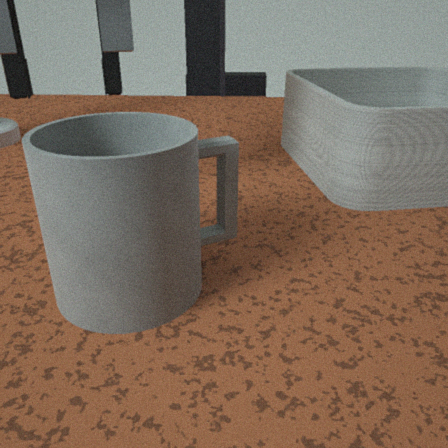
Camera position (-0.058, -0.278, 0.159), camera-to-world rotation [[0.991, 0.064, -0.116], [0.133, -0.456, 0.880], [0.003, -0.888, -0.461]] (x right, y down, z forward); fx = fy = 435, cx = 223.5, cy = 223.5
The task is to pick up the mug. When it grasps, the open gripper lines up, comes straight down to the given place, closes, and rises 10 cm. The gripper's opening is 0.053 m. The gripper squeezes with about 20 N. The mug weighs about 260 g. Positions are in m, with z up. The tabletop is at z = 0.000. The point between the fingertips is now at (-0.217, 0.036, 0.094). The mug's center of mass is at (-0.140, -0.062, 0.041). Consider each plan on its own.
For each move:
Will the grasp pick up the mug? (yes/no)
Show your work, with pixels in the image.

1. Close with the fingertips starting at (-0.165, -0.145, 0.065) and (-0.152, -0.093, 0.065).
Open fingertips: (2, 263) and (86, 209)
Their height above the table: 0.065 m
Way in: clear.
The fingers overlap it by 0.032 m from their tips.
Width at the pads: 0.004 m
Once gripped, the pads press on it about 5° from head-on.
Weight: about 260 g
Center of mass: (134, 225), 0.046 m horizontally from the middle of where it's gripped
The pads can hold that.
Answer: yes

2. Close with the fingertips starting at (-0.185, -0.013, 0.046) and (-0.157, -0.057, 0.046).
Open fingertips: (92, 181) and (108, 212)
Their height above the table: 0.046 m
Way in: clear.
The fingers overlap it by 0.051 m from their tips.
Width at the pads: 0.005 m
Once gripped, the pads press on it head-on.
Weight: about 260 g
Center of mass: (134, 225), 0.043 m horizontally from the middle of where it's gripped
The pads can hold that.
Answer: yes

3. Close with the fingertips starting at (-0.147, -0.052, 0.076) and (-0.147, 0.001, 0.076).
Open fingertips: (122, 162) and (149, 136)
Their height above the table: 0.076 m
Way in: clear.
The fingers overlap it by 0.021 m from their tips.
Width at the pads: 0.005 m
Once gripped, the pads press on it about 5° from head-on.
Weight: about 260 g
Center of mass: (134, 225), 0.039 m horizontally from the middle of where it's gripped
The pads can hold that.
Answer: yes

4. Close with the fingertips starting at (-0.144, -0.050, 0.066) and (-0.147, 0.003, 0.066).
Open fingertips: (129, 177) and (150, 149)
Their height above the table: 0.066 m
Way in: clear.
The fingers overlap it by 0.031 m from their tips.
Width at the pads: 0.004 m
Once gripped, the pads press on it head-on.
Weight: about 260 g
Center of mass: (134, 225), 0.039 m horizontally from the middle of where it's gripped
The pads can hold that.
Answer: yes

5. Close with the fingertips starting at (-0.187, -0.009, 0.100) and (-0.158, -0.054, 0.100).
Open fingertips: (80, 100) and (95, 119)
Their height above the table: 0.100 m
Way in: clear.
Between the pads: nothing. They close 0.003 m short of it.
Answer: no
